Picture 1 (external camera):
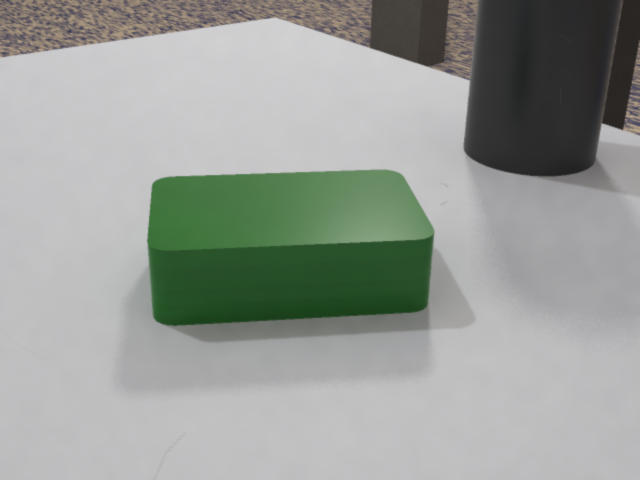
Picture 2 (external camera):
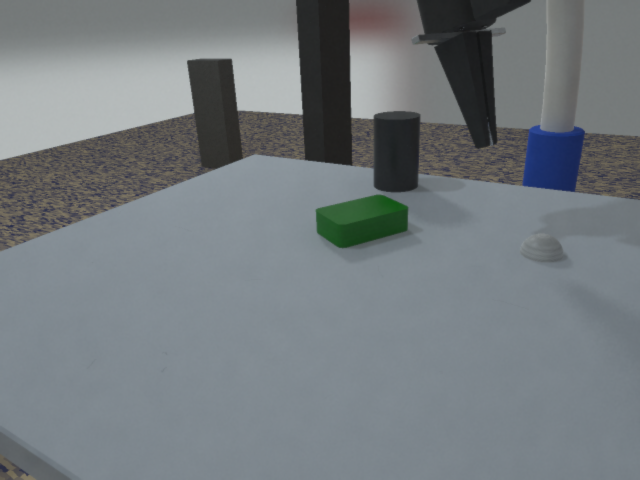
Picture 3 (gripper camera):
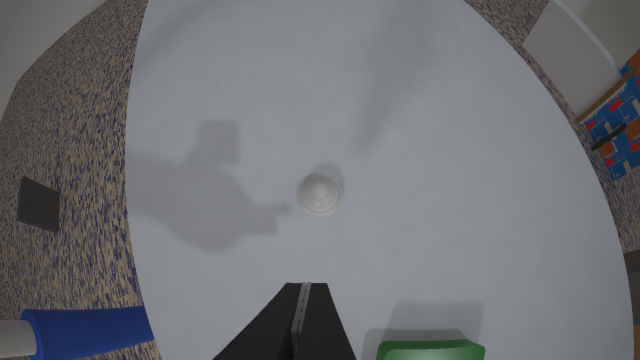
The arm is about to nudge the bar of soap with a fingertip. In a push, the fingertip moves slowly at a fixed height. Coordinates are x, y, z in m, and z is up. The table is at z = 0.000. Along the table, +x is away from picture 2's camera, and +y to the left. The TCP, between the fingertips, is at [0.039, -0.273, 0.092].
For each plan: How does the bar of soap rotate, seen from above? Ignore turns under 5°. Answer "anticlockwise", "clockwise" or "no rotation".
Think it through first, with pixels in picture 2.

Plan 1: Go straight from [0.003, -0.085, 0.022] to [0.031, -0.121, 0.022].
Center of mass: [361, 219]
Path: [303, 232] to [338, 220]
Looking along the push, its line passes 0.001 m right of the center of mass.
That leaves almost no lever to turn it.
Answer: no rotation
